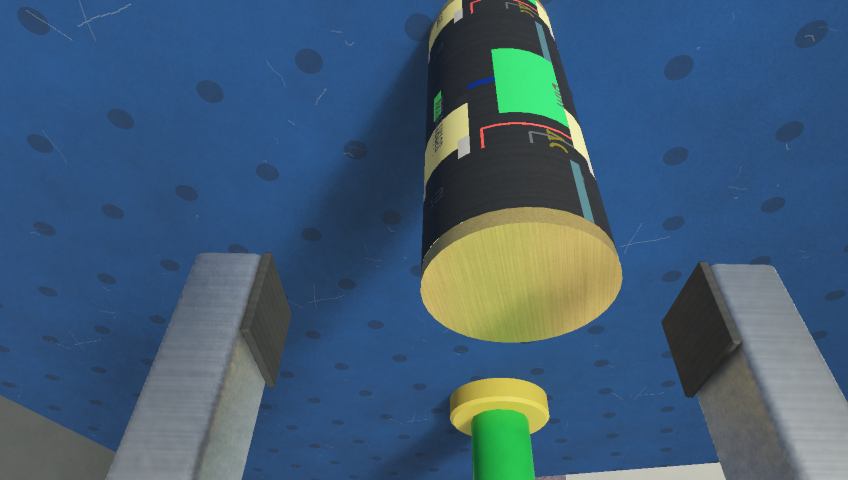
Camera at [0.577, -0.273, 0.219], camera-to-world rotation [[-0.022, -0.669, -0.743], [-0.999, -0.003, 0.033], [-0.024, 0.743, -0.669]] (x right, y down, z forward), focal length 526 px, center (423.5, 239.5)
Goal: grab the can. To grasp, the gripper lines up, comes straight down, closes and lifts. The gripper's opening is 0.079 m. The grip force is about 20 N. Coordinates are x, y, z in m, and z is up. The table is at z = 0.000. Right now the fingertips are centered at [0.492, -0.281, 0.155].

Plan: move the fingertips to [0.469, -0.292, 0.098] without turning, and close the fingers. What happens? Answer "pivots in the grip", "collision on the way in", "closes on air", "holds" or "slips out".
holds

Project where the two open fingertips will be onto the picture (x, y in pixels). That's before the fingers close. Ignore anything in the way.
[375, 180] and [635, 185]

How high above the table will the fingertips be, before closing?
0.098 m

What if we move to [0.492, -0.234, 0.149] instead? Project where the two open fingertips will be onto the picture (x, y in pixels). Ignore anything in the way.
[70, 257] and [443, 265]

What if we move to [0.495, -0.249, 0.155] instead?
[121, 272] and [521, 281]

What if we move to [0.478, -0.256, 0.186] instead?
[131, 465] and [564, 476]

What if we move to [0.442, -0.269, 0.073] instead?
[325, 191] and [535, 195]
